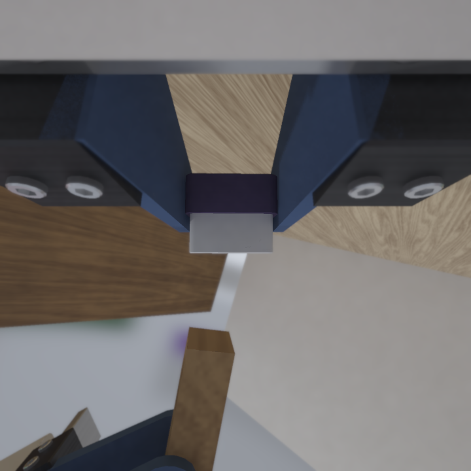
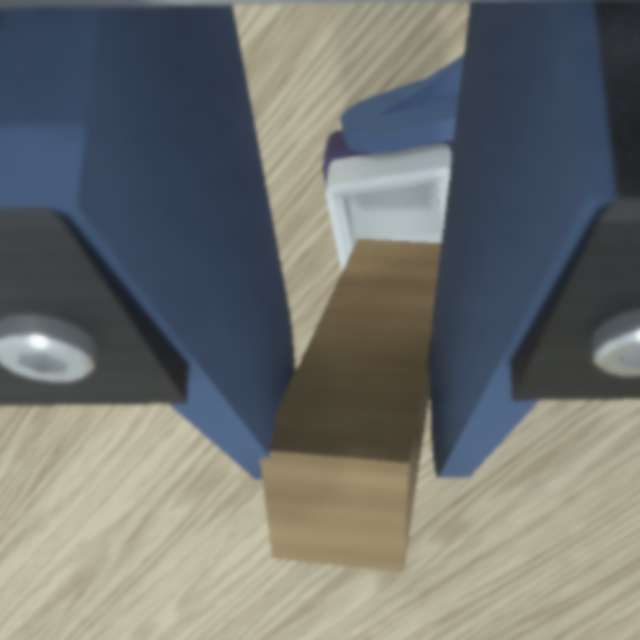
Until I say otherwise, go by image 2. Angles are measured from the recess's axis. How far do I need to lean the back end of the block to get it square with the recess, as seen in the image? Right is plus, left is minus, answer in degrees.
7°

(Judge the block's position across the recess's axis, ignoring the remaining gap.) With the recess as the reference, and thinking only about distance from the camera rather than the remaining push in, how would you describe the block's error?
Closer to the camera than the target

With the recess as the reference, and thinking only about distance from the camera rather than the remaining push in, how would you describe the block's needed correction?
Further from the camera

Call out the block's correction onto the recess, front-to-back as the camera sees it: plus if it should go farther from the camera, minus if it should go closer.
+7 mm

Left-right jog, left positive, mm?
1 mm

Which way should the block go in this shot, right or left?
It should go left.

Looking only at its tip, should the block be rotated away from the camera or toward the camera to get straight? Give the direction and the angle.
Toward the camera, 10°

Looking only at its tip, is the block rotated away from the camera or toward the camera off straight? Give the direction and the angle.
Away from the camera, 10°

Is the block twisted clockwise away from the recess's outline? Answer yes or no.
Yes
